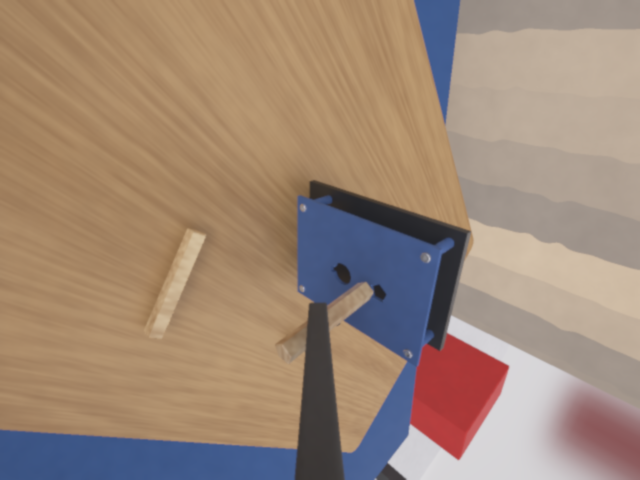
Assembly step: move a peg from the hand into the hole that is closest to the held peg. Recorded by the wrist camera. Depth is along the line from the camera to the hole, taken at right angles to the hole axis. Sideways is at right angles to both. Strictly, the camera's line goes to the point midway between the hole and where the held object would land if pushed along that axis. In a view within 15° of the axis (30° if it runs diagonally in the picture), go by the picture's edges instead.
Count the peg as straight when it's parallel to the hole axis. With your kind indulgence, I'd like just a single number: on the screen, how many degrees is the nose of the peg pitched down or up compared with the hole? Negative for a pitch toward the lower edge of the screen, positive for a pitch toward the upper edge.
+5°
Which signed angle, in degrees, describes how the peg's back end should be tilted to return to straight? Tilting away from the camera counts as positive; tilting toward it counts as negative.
-3°
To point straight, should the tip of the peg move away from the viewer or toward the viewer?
away
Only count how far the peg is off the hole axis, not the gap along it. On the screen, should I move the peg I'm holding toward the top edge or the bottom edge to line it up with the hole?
bottom
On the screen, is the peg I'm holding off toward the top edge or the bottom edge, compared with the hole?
top
